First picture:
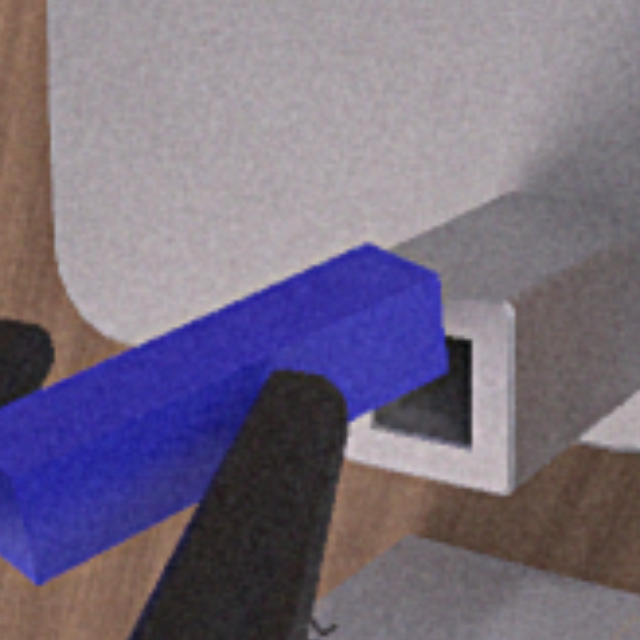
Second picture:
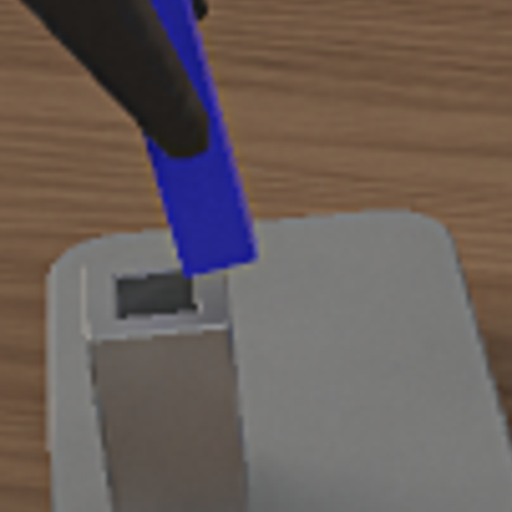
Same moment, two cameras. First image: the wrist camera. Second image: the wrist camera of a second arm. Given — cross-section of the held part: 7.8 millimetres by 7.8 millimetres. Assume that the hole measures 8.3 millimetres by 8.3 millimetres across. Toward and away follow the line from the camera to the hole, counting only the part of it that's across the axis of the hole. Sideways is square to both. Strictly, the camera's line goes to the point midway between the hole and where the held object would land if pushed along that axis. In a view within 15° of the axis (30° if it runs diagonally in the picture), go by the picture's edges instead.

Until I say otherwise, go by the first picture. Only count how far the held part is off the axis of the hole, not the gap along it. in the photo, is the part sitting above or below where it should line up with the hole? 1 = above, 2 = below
1

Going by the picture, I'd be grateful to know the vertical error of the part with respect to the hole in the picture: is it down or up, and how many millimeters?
Up, 5.4 mm

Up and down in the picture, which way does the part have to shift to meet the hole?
Down

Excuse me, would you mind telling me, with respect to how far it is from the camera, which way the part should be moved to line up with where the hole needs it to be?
Farther from the camera

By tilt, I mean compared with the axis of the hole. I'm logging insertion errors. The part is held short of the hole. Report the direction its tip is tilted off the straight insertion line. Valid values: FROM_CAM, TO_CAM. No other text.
TO_CAM
